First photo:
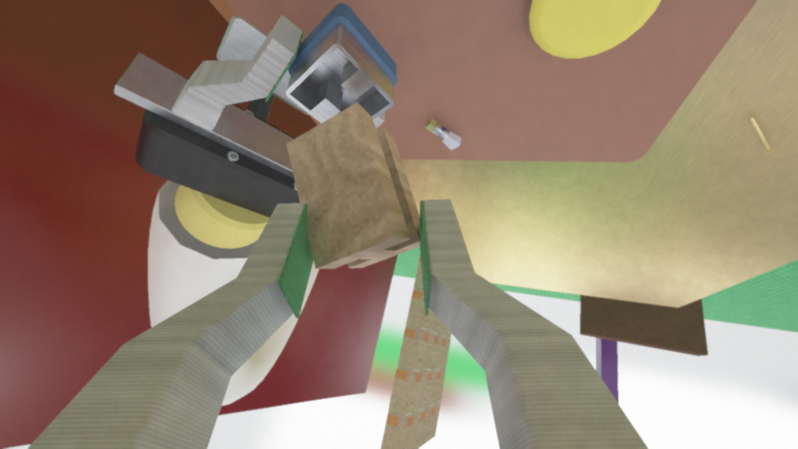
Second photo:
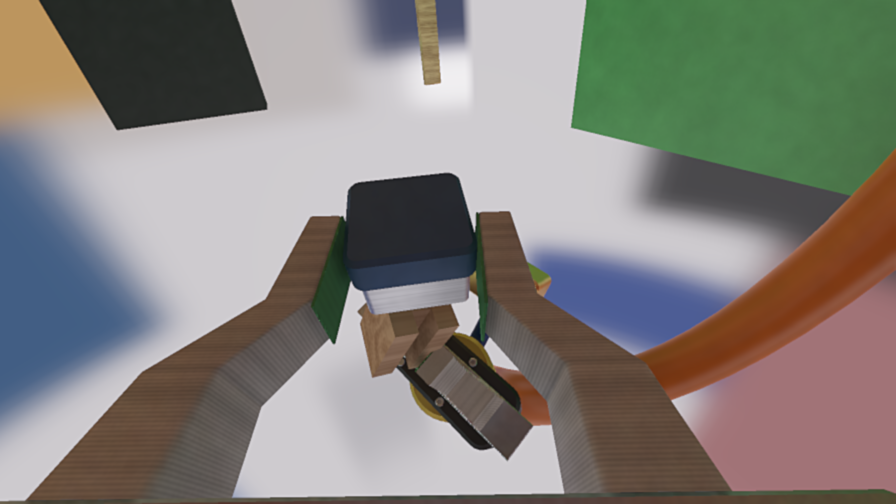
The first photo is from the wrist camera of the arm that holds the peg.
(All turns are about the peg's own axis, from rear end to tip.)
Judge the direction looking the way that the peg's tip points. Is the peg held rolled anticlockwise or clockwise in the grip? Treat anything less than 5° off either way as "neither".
anticlockwise

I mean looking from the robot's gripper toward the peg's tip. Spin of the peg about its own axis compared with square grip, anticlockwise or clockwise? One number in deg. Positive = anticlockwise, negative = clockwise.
22

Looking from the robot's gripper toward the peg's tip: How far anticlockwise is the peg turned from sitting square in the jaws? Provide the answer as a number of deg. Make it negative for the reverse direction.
22
